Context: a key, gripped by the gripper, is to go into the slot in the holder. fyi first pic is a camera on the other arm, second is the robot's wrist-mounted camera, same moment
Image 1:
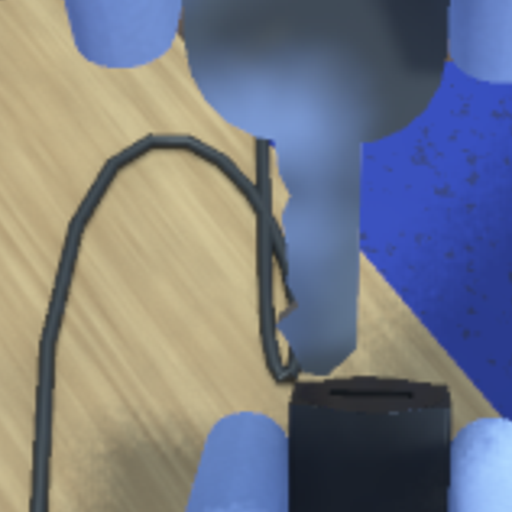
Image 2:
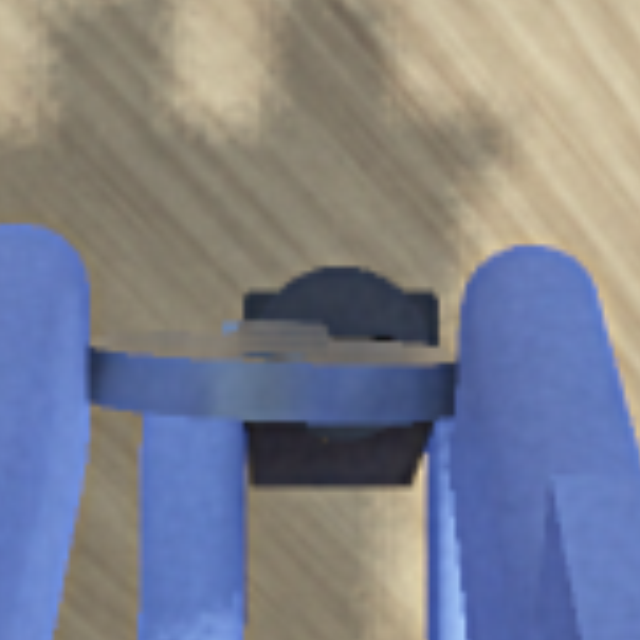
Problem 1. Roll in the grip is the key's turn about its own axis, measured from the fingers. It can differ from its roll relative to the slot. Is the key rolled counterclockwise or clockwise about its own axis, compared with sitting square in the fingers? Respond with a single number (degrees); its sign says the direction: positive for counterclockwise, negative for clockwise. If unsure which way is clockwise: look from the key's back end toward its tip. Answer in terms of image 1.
0
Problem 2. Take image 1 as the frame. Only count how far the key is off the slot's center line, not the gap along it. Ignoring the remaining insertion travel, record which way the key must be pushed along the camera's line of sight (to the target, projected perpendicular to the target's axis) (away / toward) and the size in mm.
Toward, 0.9 mm
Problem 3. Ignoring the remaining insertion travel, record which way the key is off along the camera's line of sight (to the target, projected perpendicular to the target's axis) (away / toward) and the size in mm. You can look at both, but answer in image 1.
Away, 0.9 mm
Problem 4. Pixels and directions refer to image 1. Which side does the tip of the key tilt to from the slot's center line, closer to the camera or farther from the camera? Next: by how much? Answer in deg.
farther, 18°
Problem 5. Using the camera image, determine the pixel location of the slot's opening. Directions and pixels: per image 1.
(371, 394)
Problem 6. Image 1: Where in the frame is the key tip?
(317, 369)
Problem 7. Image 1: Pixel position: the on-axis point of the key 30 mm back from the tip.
(317, 63)
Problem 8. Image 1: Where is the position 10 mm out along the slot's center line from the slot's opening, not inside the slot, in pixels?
(373, 290)
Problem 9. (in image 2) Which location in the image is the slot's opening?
(341, 351)
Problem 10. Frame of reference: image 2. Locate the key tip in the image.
(273, 334)
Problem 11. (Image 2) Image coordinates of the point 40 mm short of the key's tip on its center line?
(271, 383)
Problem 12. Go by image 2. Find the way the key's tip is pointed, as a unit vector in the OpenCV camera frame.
[-0.03, 0.03, 1.00]
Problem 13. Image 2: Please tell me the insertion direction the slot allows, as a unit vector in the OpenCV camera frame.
[-0.03, 0.34, 0.94]
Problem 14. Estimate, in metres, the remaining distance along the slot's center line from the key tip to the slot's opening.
0.0021 m
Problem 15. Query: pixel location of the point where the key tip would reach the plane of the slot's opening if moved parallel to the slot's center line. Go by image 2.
(273, 340)
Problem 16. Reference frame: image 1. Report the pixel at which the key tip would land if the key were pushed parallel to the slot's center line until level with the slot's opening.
(316, 390)
